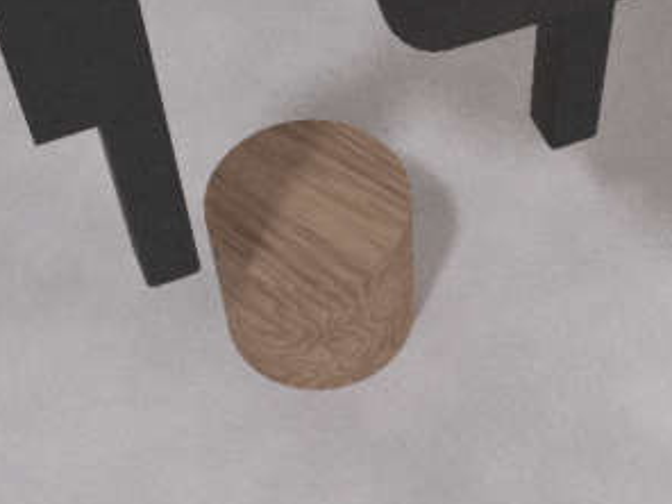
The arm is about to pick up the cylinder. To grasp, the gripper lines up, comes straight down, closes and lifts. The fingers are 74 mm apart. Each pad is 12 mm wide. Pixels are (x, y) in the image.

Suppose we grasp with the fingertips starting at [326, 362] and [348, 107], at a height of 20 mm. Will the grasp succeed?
Yes
